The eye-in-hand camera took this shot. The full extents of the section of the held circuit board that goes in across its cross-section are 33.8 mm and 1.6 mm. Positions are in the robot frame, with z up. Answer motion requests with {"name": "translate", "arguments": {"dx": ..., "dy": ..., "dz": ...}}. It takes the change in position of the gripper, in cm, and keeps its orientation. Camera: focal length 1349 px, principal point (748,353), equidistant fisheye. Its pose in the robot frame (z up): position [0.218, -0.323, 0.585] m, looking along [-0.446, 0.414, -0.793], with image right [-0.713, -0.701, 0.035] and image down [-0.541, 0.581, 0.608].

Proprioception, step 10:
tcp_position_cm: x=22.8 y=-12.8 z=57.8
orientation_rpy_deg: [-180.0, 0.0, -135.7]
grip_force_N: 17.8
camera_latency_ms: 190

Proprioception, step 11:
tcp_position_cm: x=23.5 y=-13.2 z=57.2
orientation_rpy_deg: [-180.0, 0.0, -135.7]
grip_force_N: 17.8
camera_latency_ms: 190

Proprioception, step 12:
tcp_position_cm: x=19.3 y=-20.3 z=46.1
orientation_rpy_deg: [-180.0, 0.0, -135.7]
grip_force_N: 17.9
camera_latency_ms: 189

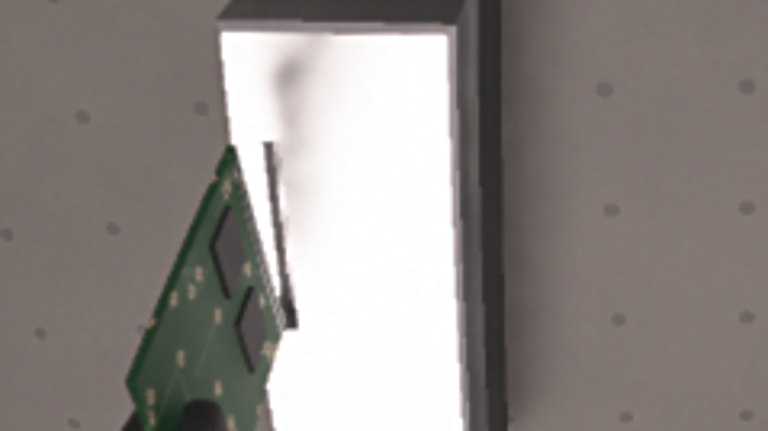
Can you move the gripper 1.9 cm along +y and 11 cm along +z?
{"name": "translate", "arguments": {"dx": 0.0, "dy": 1.9, "dz": 11.0}}
